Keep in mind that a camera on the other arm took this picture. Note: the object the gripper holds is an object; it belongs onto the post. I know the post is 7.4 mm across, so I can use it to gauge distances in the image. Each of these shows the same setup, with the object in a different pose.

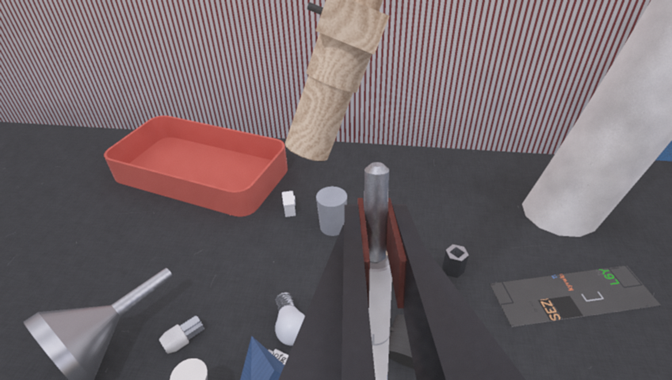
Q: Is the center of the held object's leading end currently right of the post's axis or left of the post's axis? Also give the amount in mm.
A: 21.4 mm left

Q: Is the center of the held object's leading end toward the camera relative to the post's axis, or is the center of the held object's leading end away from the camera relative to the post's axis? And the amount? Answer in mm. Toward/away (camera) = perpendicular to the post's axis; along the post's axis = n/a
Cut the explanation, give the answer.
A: 4.1 mm away

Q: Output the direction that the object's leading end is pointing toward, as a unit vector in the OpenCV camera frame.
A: [-0.35, 0.87, 0.35]

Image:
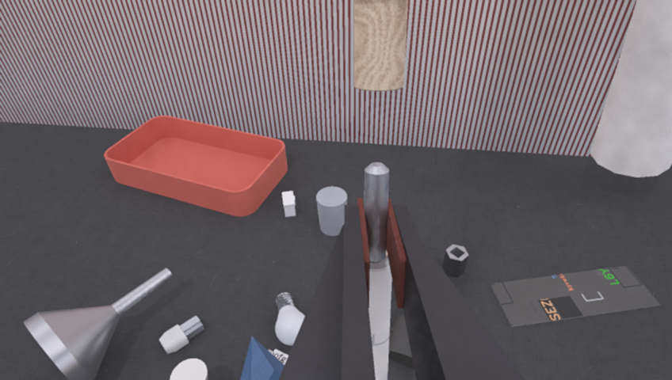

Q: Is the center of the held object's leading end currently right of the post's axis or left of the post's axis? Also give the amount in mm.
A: 0.0 mm

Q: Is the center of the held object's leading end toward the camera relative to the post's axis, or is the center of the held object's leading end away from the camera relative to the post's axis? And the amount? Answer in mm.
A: 0.0 mm

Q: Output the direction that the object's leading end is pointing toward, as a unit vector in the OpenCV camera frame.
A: [0.02, 0.91, 0.40]

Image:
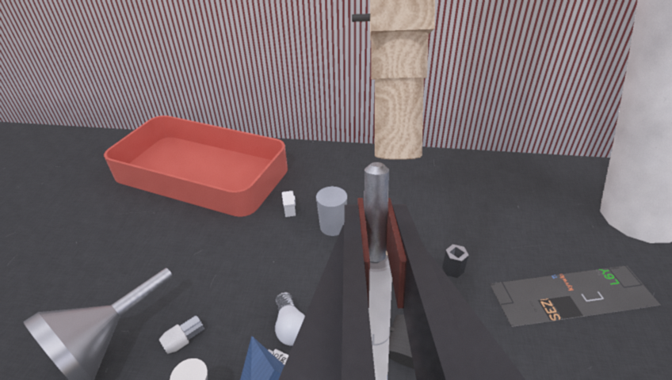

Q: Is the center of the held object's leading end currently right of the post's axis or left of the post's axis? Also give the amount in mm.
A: 6.2 mm right

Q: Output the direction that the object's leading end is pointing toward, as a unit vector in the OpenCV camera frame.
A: [0.02, 0.97, 0.22]

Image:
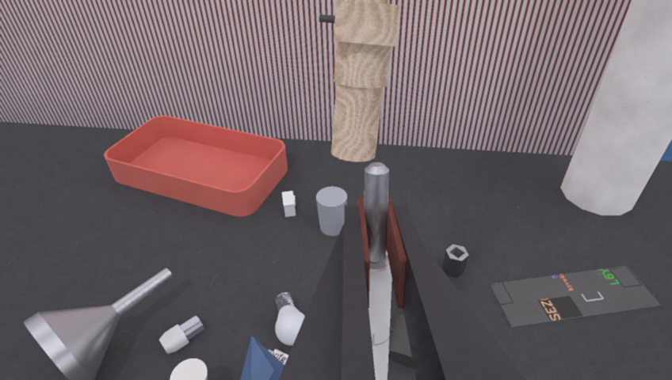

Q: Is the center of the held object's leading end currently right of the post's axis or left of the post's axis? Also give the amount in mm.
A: 7.4 mm left

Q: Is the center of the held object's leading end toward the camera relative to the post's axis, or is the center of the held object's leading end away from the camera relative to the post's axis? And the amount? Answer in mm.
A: 6.6 mm away

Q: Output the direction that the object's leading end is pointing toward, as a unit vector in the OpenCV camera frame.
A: [-0.08, 0.91, 0.40]

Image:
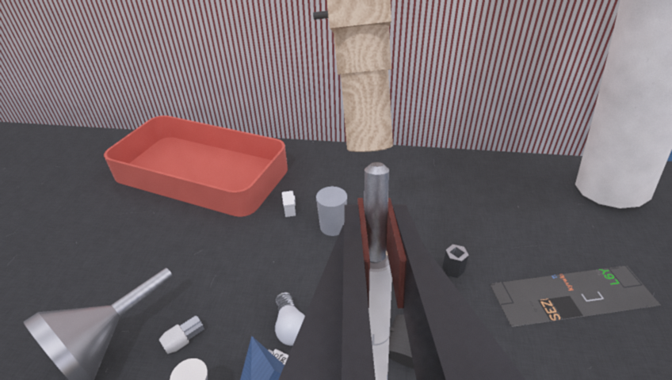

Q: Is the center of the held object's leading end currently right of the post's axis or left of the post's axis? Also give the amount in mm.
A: 2.2 mm left

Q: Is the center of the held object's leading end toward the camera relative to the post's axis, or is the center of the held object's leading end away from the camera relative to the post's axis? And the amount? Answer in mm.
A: 3.0 mm away

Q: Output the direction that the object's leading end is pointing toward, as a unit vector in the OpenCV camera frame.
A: [0.09, 0.97, 0.24]
